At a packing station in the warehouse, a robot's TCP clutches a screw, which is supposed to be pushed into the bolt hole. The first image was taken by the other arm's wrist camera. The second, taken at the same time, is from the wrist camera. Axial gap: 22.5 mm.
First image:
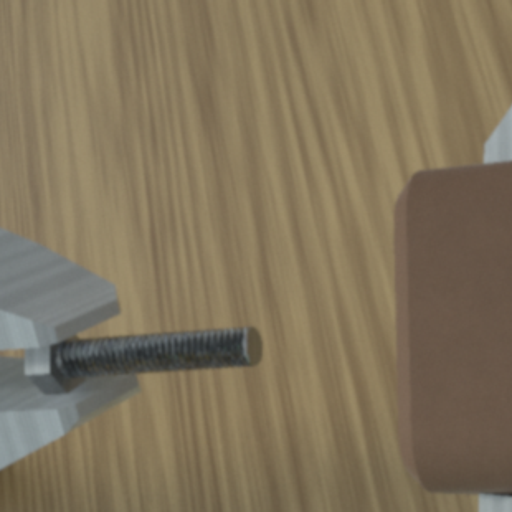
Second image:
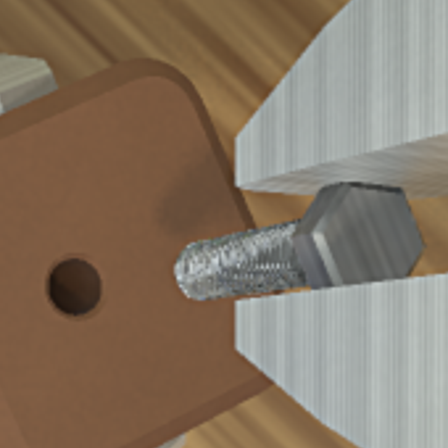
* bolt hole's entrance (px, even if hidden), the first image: x=427, y=342
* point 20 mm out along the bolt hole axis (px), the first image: x=265, y=353
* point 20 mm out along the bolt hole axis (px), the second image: x=157, y=271
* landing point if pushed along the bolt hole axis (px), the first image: x=433, y=333
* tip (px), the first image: x=254, y=346
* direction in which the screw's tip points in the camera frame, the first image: [0.96, -0.04, -0.28]

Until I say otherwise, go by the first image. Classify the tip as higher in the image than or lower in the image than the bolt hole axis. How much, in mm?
higher, 0.9 mm
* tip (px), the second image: x=200, y=271

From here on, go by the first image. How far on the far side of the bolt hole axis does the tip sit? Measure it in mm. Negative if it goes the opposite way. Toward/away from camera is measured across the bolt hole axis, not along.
2.7

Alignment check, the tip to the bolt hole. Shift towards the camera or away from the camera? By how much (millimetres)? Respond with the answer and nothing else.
towards, 2.7 mm
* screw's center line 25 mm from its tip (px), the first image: x=74, y=358
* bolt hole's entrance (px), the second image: x=77, y=286
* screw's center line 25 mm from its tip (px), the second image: x=341, y=246
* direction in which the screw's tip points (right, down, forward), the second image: [-0.40, -0.03, 0.92]
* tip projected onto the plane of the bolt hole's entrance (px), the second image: x=105, y=288
